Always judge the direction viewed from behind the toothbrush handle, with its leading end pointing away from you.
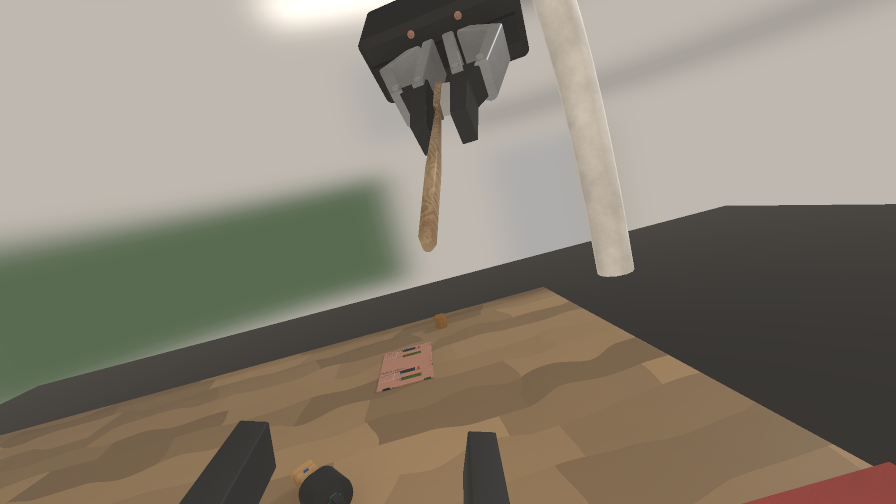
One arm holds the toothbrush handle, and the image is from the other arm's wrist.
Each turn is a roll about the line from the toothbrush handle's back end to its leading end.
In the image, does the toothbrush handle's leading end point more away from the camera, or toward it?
toward
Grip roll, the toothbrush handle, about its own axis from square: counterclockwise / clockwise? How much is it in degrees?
counterclockwise, 8°
